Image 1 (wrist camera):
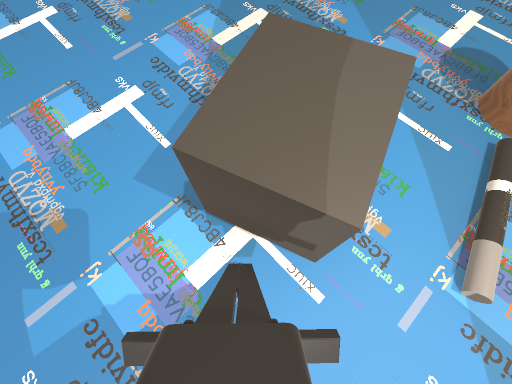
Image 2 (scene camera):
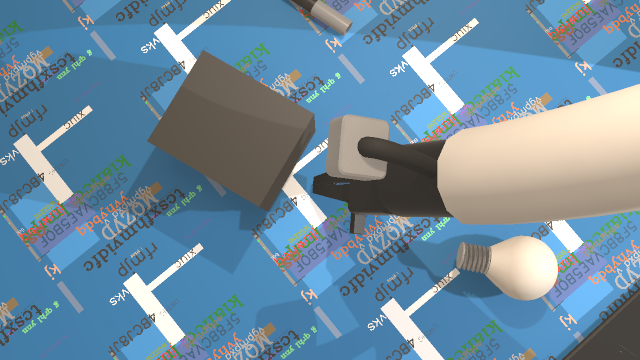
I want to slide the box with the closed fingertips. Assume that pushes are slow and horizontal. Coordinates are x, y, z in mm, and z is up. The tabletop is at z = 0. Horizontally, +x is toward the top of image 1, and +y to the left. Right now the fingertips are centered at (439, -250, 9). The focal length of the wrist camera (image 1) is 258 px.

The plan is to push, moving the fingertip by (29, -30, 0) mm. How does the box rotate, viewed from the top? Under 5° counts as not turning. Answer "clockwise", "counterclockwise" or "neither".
counterclockwise

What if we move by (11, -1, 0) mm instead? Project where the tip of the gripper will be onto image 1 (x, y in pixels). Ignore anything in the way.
(242, 251)
